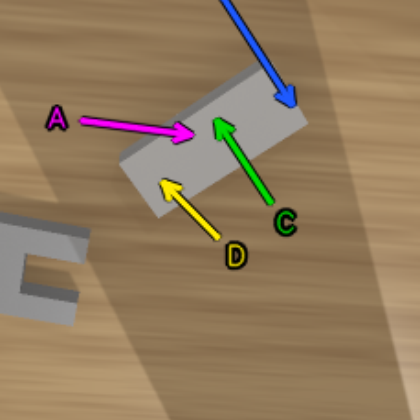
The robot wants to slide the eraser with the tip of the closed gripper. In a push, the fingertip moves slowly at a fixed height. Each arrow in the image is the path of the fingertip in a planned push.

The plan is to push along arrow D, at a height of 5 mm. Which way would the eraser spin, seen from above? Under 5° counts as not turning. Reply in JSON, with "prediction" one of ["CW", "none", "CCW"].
{"prediction": "CW"}
